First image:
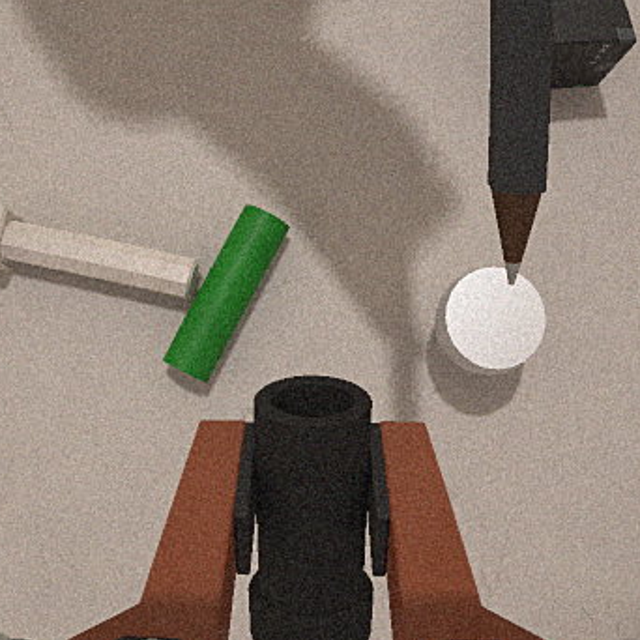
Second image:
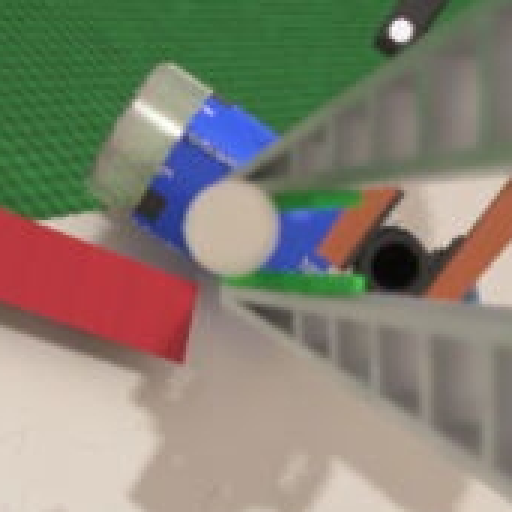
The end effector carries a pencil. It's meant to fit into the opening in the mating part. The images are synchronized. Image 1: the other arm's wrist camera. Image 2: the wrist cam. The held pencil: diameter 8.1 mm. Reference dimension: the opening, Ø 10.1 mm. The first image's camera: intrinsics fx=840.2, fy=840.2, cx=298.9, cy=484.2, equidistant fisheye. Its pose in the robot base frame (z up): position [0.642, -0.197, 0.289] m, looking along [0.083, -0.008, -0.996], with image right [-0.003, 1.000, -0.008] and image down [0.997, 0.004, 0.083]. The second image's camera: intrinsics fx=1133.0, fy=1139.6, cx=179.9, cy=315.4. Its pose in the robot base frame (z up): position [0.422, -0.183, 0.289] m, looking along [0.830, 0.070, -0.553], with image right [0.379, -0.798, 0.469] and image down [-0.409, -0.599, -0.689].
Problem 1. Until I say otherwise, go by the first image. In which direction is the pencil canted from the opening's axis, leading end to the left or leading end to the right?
Right
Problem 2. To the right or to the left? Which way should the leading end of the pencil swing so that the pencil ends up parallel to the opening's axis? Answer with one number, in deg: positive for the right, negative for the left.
-2
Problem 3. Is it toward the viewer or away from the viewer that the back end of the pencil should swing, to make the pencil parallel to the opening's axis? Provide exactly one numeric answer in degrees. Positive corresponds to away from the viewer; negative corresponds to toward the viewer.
4
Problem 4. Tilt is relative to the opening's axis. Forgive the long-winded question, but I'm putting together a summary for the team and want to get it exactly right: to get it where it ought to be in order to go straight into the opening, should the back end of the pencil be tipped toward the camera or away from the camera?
Away
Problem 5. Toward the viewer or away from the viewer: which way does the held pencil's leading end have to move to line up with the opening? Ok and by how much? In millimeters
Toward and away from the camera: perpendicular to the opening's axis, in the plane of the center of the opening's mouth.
Toward, 19.7 mm
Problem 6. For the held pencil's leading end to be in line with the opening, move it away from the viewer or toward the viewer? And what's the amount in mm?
Toward, 19.7 mm
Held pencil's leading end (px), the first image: [511, 284]
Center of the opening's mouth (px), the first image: [312, 397]
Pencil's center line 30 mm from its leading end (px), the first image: [520, 66]
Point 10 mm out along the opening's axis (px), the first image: [313, 320]
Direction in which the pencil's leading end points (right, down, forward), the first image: [0.05, 0.82, 0.57]
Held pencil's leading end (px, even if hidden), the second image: [240, 251]
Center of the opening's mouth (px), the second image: [395, 267]
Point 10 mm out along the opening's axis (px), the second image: [397, 268]
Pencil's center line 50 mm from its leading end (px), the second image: [238, 247]
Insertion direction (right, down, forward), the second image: [0.14, -0.07, 0.99]
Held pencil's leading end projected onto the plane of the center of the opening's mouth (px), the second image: [244, 251]
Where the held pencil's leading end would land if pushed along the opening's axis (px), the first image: [504, 352]
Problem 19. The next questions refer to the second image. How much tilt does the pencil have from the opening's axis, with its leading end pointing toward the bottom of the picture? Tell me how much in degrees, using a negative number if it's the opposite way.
2
